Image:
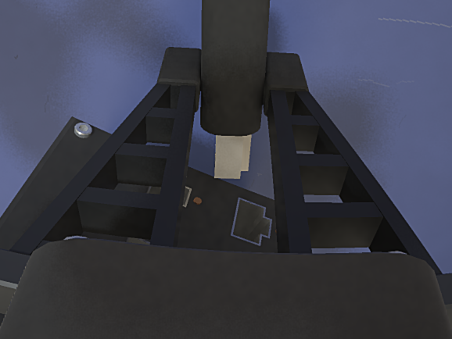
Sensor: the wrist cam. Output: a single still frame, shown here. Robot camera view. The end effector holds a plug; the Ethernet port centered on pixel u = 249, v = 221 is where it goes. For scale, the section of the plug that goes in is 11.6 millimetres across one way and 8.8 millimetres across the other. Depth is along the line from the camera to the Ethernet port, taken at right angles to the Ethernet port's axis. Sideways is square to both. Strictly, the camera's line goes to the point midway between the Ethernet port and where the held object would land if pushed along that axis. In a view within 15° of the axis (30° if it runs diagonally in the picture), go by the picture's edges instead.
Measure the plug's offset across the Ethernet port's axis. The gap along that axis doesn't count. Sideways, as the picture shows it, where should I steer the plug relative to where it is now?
Further right

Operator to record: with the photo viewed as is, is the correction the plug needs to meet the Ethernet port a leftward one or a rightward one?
Rightward

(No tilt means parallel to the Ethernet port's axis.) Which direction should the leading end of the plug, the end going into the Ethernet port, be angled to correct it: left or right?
left

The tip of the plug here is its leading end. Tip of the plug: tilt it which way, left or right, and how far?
21.3° to the left

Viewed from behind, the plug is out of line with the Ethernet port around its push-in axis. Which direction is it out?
Counterclockwise

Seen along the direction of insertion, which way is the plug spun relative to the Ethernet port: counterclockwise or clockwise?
It's spun counterclockwise.

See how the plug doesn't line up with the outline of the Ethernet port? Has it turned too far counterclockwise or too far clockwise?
counterclockwise

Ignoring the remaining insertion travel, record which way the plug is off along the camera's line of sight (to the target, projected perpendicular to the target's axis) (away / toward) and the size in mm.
Away, 9.0 mm

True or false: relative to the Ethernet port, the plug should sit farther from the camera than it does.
False

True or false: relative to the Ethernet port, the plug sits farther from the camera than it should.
True
